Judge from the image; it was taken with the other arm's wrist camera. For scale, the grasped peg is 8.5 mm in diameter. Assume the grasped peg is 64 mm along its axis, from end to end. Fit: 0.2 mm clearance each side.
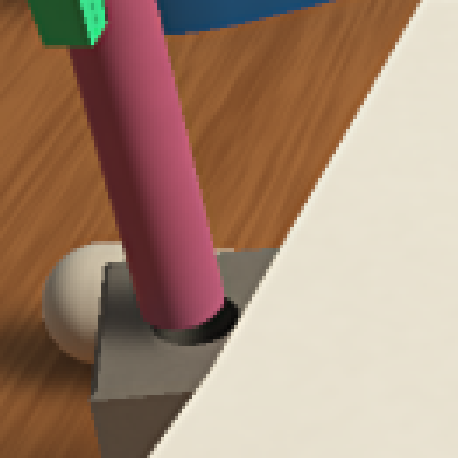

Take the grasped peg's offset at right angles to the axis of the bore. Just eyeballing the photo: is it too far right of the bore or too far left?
It's too far left.
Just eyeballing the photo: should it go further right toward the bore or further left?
It should go further right.
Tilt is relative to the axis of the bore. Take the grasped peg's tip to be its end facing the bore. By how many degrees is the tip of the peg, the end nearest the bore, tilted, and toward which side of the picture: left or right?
4° to the right
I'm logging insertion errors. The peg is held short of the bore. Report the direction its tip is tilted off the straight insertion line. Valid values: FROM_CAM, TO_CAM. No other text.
FROM_CAM
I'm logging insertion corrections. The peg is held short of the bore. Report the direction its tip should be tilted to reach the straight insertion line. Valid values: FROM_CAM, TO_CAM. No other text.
TO_CAM
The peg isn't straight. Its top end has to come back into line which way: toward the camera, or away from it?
away
